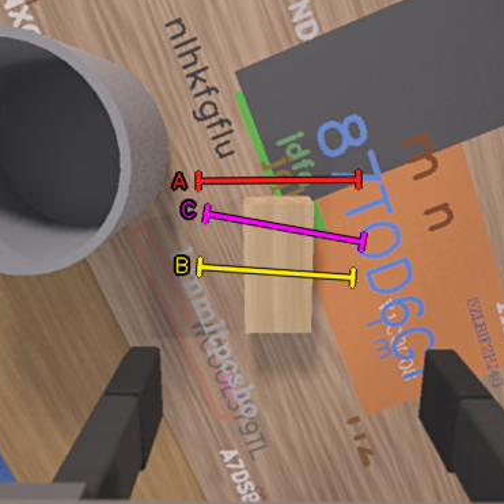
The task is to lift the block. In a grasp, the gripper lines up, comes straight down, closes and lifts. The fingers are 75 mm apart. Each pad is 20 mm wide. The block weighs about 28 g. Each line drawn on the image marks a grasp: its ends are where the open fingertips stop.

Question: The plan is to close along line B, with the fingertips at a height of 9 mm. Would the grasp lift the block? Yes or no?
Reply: Yes
